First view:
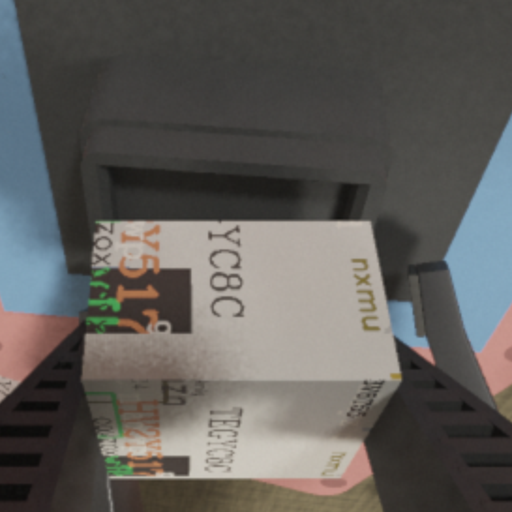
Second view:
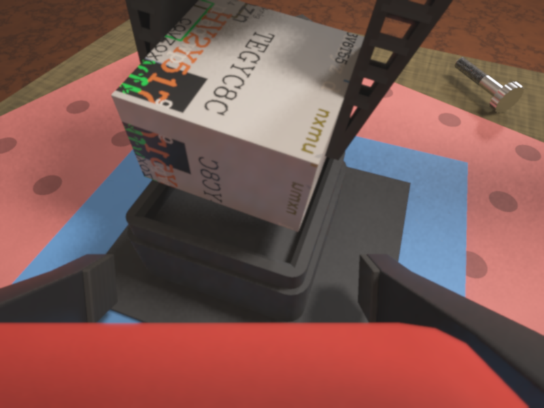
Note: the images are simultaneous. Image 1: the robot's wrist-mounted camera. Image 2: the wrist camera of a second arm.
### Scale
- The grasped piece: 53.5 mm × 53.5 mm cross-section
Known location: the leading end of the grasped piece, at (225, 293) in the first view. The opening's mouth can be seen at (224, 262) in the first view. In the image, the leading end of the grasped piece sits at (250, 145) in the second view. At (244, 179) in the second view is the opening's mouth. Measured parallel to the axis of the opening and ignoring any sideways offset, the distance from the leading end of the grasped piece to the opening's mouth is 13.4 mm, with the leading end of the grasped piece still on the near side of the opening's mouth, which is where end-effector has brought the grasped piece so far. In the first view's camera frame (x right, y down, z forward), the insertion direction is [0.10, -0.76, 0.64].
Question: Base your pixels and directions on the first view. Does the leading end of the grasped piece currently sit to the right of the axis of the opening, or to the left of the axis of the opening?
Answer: Right

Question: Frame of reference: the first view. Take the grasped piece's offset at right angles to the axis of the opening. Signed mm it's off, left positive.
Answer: -1 mm

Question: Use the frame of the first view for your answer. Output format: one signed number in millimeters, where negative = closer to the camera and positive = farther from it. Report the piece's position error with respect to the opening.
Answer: -5

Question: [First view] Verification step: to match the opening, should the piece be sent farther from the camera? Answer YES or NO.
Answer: YES

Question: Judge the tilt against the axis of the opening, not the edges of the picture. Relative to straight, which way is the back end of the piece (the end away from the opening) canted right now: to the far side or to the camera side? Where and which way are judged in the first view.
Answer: Far side

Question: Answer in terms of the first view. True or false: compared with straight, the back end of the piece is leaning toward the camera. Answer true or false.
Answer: false
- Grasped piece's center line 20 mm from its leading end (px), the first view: (229, 373)
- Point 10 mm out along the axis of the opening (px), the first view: (221, 294)
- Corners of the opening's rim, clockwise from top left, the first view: (105, 171), (359, 190), (318, 334), (121, 317)
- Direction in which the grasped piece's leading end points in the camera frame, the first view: [0.00, -0.82, 0.57]
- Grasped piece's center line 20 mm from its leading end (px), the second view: (251, 101)
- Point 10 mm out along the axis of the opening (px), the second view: (243, 160)
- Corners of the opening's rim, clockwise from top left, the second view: (211, 120), (331, 150), (290, 261), (142, 213)
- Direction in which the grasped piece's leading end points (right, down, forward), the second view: [-0.08, 0.52, 0.85]
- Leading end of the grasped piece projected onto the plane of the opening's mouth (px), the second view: (251, 171)
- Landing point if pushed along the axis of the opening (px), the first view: (229, 249)

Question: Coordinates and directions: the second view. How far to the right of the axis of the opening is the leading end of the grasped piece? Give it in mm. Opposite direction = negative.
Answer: 3

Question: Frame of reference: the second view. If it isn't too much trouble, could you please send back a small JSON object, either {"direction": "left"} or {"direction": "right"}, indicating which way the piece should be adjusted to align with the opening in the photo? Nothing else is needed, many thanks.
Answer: {"direction": "left"}
